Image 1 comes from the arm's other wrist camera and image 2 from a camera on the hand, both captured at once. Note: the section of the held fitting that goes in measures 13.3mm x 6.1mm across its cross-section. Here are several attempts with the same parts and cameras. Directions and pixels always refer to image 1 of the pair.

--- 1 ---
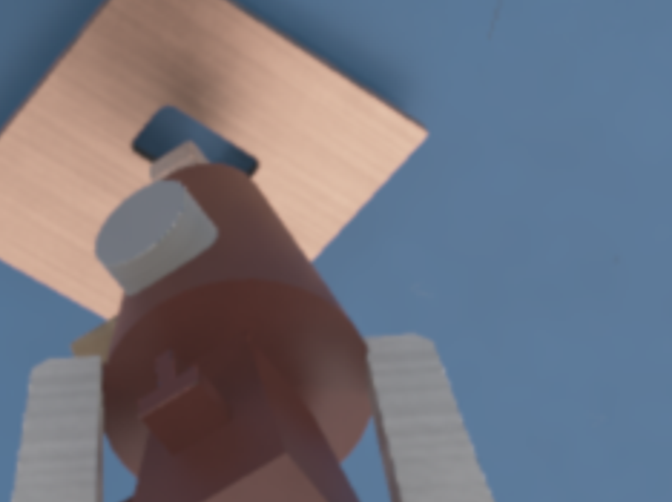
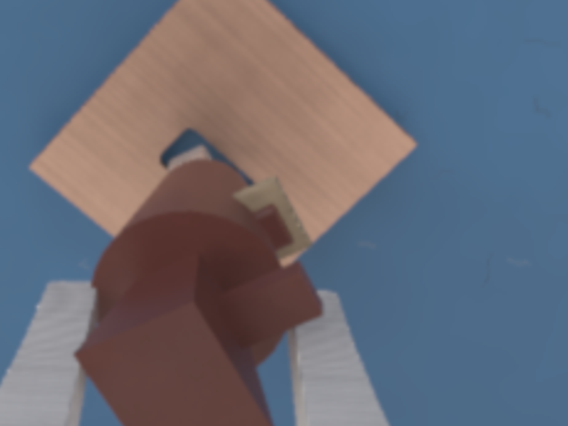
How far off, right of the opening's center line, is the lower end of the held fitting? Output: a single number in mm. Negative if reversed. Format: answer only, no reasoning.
0

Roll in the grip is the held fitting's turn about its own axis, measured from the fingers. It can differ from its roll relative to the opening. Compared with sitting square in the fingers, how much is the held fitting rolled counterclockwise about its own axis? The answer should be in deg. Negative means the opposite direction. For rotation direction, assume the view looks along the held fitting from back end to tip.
+30

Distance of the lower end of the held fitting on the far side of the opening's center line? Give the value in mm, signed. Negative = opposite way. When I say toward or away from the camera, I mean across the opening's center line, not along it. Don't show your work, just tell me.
0
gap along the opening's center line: 7 mm

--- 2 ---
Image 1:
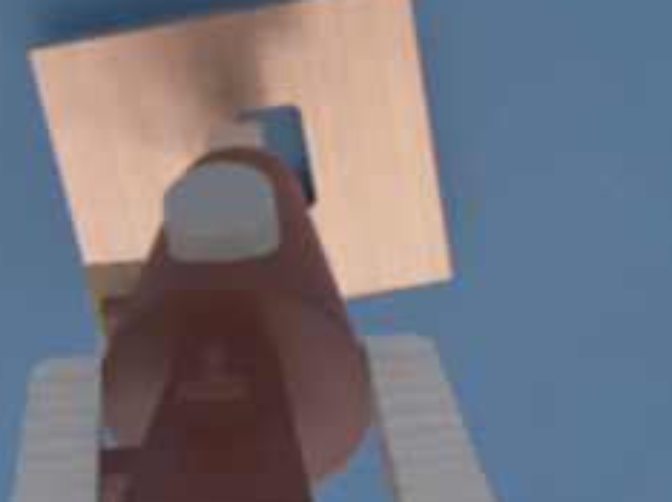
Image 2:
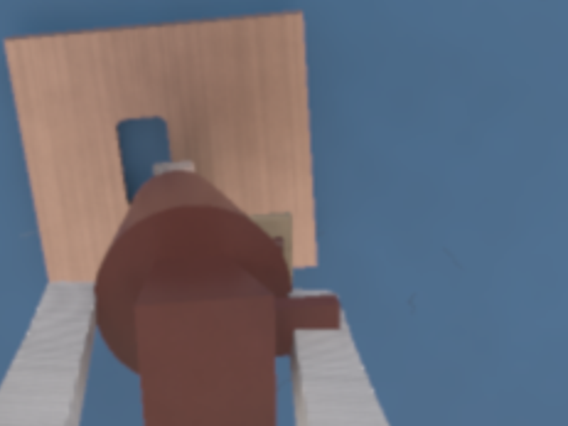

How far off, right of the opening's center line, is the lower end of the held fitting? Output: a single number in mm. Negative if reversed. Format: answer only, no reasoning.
-4

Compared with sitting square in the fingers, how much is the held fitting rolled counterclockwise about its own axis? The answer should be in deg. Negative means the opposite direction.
+5

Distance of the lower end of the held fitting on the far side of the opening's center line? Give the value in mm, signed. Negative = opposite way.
-4
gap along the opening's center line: 7 mm

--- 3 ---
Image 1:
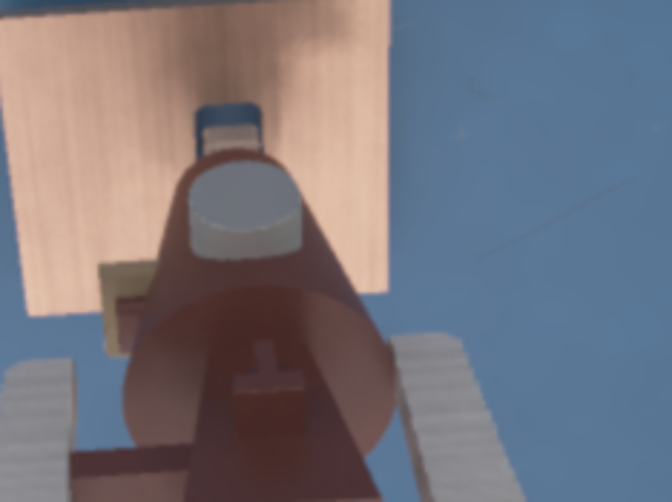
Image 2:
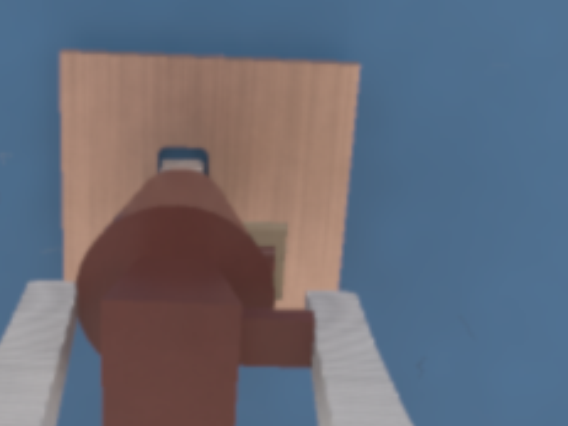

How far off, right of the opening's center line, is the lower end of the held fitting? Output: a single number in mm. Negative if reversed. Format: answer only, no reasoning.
0

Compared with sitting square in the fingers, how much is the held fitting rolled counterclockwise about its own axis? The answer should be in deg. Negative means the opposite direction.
0

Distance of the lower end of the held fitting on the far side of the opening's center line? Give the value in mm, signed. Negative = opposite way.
0
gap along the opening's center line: 3 mm

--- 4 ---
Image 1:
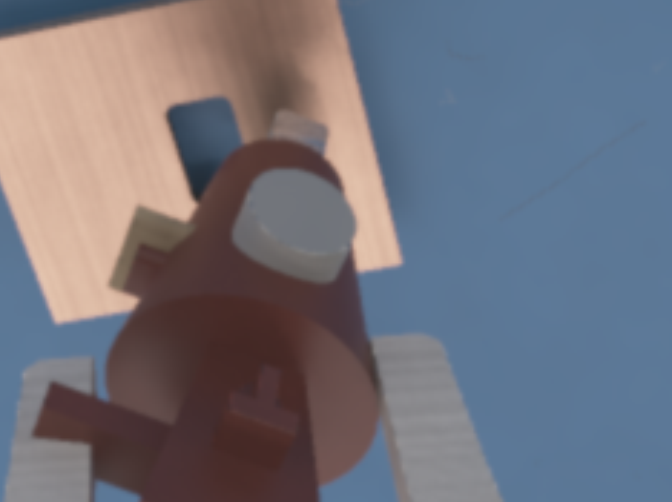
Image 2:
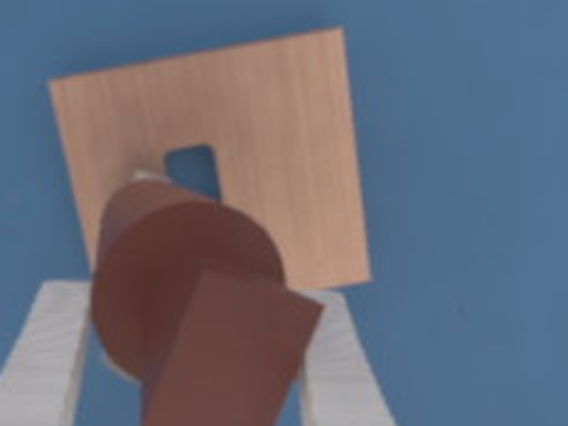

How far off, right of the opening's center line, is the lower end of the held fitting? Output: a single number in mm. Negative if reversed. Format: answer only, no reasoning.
+9

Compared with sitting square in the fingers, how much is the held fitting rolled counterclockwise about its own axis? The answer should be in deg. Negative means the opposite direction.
-19

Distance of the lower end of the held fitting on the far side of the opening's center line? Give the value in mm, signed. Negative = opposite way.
-2
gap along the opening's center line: 4 mm

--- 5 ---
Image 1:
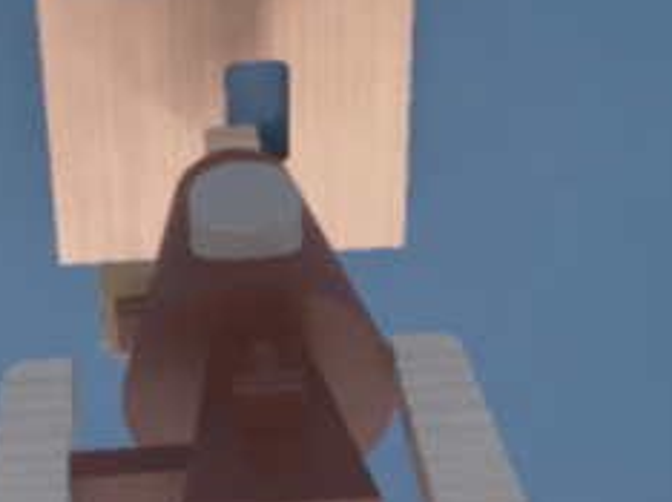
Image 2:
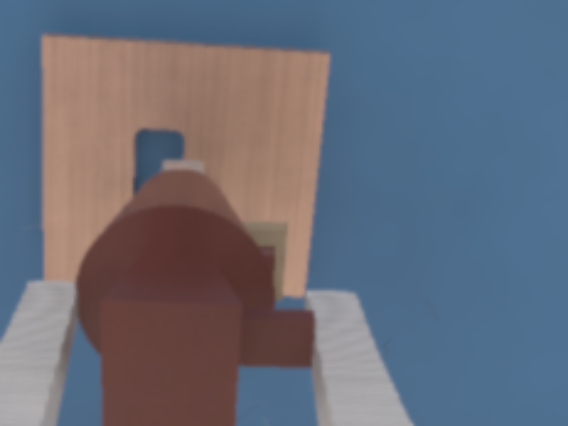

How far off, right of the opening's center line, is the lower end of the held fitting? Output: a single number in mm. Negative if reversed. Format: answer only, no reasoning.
-4

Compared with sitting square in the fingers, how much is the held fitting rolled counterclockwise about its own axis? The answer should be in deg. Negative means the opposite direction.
0
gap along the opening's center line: 11 mm

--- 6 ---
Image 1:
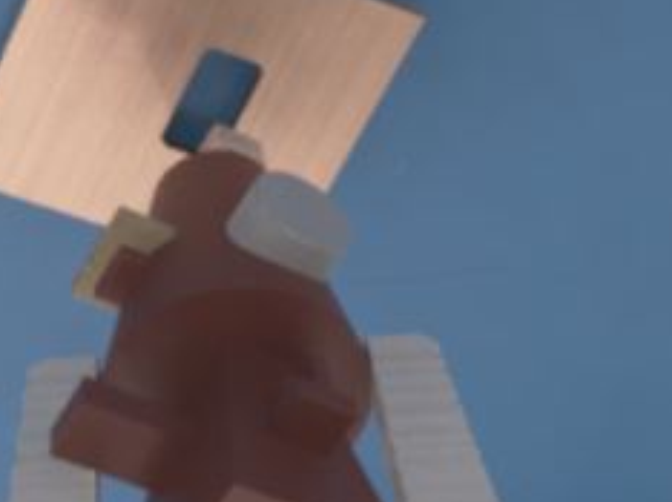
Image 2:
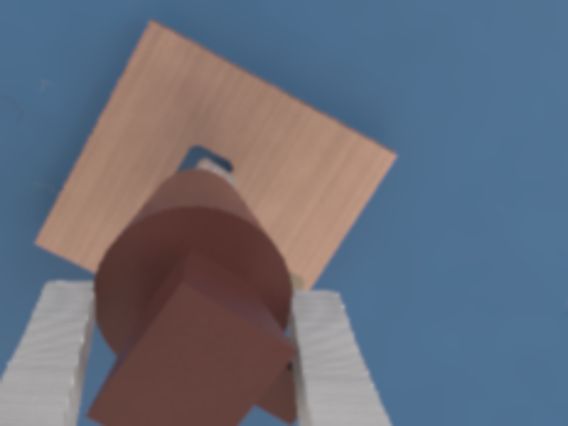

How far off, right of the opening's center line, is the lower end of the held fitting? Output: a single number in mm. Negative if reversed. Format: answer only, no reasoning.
-1

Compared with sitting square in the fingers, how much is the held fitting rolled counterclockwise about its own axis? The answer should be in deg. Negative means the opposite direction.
-31

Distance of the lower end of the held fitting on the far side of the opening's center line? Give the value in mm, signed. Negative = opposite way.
+3
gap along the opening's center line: 10 mm
